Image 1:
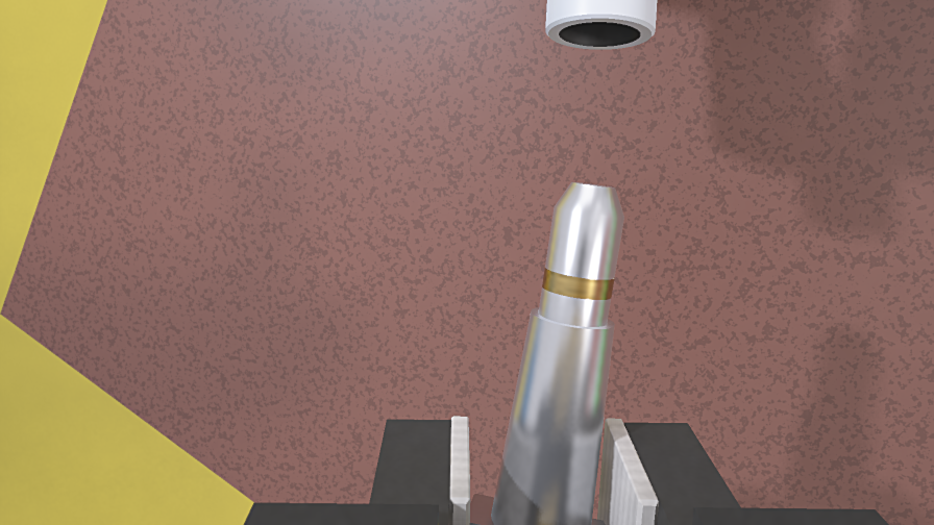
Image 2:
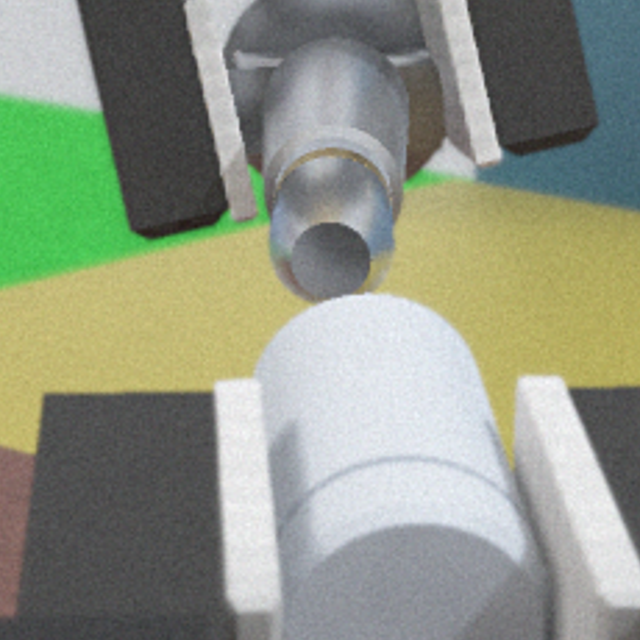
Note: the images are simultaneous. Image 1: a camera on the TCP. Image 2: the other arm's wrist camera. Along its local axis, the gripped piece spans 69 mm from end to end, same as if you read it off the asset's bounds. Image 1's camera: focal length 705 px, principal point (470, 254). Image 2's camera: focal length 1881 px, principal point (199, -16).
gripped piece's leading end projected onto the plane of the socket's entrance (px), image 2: (358, 395)
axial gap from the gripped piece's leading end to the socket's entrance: 19.6 mm
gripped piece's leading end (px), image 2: (330, 260)
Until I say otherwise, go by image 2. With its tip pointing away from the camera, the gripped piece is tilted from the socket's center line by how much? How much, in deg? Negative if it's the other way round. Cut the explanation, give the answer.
-8
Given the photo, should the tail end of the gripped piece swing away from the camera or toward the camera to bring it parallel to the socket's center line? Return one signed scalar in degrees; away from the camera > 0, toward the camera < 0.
-8
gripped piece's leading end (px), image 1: (593, 184)
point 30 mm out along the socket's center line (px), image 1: (585, 264)
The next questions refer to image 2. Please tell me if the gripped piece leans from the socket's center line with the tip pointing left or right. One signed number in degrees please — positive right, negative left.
-4
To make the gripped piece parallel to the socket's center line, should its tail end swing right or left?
left
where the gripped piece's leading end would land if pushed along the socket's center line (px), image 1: (602, 34)
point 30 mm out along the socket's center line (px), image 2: (323, 204)
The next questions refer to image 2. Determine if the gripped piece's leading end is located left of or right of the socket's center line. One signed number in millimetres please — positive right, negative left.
-0.4
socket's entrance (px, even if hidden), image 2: (364, 396)
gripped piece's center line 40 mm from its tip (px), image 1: (548, 471)
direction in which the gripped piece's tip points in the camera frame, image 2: [-0.08, 0.16, -0.98]
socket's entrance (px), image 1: (599, 35)
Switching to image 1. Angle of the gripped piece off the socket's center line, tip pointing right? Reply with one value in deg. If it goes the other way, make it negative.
5
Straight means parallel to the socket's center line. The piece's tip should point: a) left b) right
a
